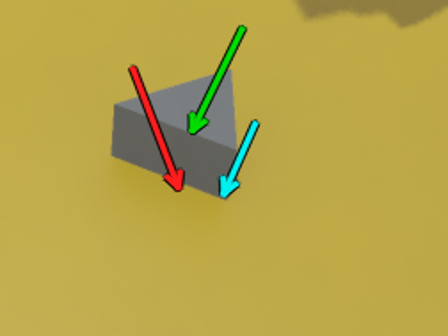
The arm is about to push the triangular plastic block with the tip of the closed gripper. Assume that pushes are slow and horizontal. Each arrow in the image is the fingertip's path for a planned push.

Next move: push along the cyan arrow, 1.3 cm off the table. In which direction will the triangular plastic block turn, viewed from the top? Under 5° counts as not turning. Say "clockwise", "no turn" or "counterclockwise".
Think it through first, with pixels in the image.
The push goes from (255, 123) to (223, 193).
In the image, it goes mostly down.
The center of mass is at (190, 133). Projected to the push's height, it's at (189, 139).
The push's line passes right of the center of mass.
Pushing down, right of the center of mass, turns it clockwise.
Answer: clockwise
